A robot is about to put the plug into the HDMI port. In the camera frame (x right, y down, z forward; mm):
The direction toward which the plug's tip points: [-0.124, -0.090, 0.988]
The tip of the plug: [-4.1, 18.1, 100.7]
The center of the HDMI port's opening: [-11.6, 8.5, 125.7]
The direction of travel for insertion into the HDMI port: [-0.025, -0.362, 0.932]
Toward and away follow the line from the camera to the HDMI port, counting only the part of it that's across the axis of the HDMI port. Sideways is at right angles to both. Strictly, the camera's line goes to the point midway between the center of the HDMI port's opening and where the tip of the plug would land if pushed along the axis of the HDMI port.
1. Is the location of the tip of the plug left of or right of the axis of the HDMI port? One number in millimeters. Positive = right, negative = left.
7
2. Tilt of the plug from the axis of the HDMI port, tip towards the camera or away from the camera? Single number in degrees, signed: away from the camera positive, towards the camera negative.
16.5
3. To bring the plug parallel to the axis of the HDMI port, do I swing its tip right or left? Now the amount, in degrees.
4.1 degrees right
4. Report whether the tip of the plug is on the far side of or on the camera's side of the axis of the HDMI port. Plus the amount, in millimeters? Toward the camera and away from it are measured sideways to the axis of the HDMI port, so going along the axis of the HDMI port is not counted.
1 mm to the camera's side
